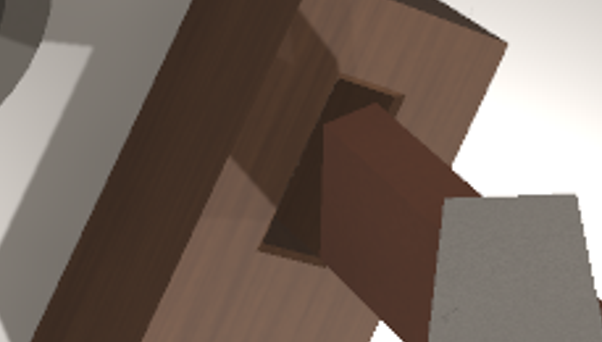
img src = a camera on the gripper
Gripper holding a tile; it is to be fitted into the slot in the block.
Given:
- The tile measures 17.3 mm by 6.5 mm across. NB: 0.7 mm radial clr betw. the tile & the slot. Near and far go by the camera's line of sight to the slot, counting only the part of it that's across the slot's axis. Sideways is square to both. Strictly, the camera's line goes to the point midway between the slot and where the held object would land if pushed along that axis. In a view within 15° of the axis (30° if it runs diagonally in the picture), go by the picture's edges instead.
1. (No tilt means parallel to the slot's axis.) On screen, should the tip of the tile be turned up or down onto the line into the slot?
down

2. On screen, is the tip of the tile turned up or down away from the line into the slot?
up

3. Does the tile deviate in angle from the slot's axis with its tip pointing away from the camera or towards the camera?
Towards

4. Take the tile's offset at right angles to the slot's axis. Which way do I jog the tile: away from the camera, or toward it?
toward

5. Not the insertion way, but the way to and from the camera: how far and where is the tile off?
0.7 mm too far from the camera

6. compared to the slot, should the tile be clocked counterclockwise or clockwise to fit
clockwise

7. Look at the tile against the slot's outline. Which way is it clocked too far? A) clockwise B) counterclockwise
B
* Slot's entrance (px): (332, 171)
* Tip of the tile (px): (346, 180)
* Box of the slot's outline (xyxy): [264, 80, 398, 260]
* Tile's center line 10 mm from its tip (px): (403, 233)
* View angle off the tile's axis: 51°
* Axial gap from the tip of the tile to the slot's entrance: 1.9 mm
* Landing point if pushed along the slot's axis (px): (337, 172)
